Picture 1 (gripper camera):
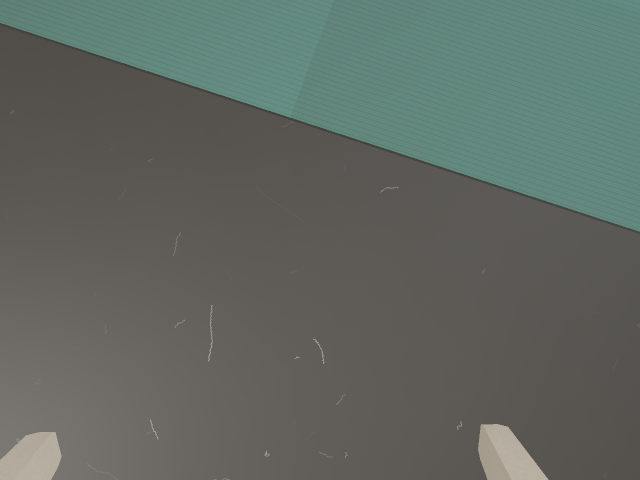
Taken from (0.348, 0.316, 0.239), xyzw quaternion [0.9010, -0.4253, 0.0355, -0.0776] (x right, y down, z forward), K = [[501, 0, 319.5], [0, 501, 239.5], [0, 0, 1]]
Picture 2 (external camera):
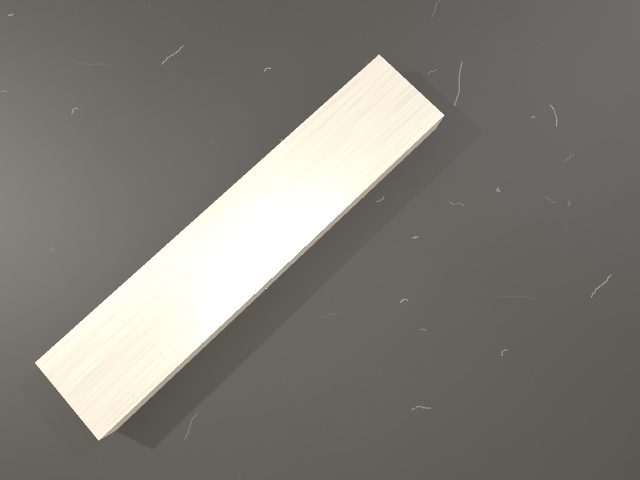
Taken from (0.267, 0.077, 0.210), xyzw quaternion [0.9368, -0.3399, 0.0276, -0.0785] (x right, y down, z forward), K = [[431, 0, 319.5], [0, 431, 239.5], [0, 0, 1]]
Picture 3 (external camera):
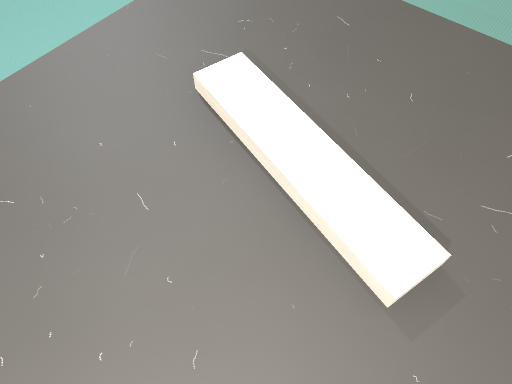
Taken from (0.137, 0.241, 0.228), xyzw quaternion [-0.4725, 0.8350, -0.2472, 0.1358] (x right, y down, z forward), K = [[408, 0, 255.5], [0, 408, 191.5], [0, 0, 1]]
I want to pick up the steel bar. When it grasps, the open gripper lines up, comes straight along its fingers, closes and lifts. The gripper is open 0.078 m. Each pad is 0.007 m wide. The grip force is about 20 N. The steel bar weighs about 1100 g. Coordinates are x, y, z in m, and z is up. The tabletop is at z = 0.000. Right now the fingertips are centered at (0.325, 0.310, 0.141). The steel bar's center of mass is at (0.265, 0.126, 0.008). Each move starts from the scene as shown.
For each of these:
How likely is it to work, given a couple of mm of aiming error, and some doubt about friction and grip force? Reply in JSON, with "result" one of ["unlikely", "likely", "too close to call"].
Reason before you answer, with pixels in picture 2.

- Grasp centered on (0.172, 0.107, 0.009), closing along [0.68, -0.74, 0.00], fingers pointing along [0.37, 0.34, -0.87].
Open fingertips: (28, 386) and (200, 410)
Their height above the table: 0.009 m
Way in: clear.
The fingers overlap it by 0.009 m from their tips.
They meet a corner or a slope.
That's too steep for friction to hold.
Answer: {"result": "unlikely"}

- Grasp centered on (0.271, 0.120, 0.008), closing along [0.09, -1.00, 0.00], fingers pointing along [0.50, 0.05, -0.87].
Open fingertips: (213, 182) and (327, 296)
Their height above the table: 0.008 m
Way in: clear.
The fingers overlap it by 0.010 m from their tips.
Width at the pads: 0.044 m
Once gripped, the pads press on it head-on.
Weight: about 1100 g
Center of mass: (251, 236)
The pads can hold that.
Answer: {"result": "likely"}

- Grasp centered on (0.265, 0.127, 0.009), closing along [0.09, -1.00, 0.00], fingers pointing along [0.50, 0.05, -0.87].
Open fingertips: (194, 177) and (307, 292)
Their height above the table: 0.009 m
Way in: clear.
The fingers overlap it by 0.009 m from their tips.
Width at the pads: 0.044 m
Once gripped, the pads press on it head-on.
Weight: about 1100 g
Center of mass: (251, 236)
The pads can hold that.
Answer: {"result": "likely"}

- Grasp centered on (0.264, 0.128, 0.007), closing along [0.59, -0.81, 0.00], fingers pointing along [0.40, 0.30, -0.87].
Open fingertips: (170, 214) and (327, 252)
Their height above the table: 0.007 m
Way in: clear.
The fingers overlap it by 0.012 m from their tips.
They meet a corner or a slope.
That's too steep for friction to hold.
Answer: {"result": "unlikely"}

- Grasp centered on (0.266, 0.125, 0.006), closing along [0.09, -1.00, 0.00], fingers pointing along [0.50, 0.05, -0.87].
Open fingertips: (200, 180) and (312, 292)
Their height above the table: 0.006 m
Way in: clear.
The fingers overlap it by 0.012 m from their tips.
Width at the pads: 0.044 m
Once gripped, the pads press on it head-on.
Weight: about 1100 g
Center of mass: (251, 236)
The pads can hold that.
Answer: {"result": "likely"}

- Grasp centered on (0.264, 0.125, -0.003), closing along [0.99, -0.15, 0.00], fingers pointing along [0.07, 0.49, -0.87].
Open fingertips: (187, 282) and (322, 202)
Their height above the table: -0.003 m
Way in: a finger hits the steel bar at (189, 306).
Answer: {"result": "unlikely"}

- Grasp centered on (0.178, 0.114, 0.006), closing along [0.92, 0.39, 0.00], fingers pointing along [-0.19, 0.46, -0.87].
Open fingertips: (73, 456) and (163, 299)
Their height above the table: 0.006 m
Way in: a finger hits the steel bar at (172, 307).
Answer: {"result": "unlikely"}

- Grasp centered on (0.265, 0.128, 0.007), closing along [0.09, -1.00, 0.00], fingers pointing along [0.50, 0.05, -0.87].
Open fingertips: (194, 177) and (306, 290)
Their height above the table: 0.007 m
Way in: clear.
The fingers overlap it by 0.012 m from their tips.
Width at the pads: 0.044 m
Once gripped, the pads press on it head-on.
Weight: about 1100 g
Center of mass: (251, 236)
The pads can hold that.
Answer: {"result": "likely"}
